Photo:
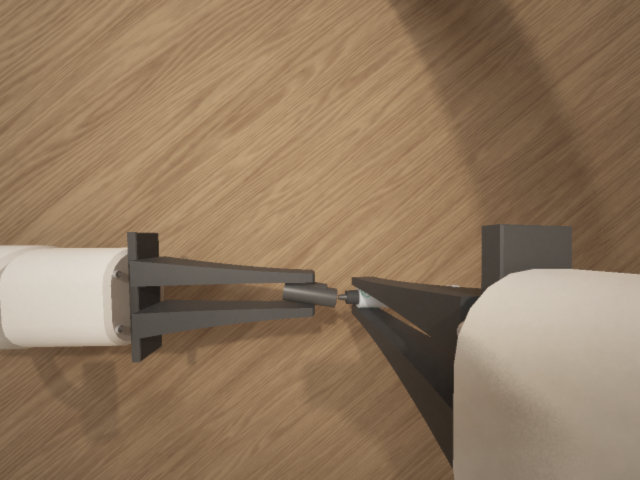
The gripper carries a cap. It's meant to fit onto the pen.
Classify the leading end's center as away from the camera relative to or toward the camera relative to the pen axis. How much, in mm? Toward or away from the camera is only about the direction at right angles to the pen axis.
Hard to tell from this view: probably between 8 mm toward and 9 mm away. I'd look again from closer, or from another side.

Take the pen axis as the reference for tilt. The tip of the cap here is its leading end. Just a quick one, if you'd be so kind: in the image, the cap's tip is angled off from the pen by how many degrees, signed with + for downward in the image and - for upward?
+9°

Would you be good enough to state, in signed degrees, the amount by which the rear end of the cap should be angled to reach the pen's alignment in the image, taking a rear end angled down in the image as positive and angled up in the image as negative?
+9°
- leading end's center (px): [335, 298]
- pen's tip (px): [338, 297]
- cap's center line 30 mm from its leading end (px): [294, 291]
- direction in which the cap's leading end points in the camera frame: [0.99, 0.16, 0.04]
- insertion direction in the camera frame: [0.99, 0.01, 0.10]
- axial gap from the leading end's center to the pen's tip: 2 mm
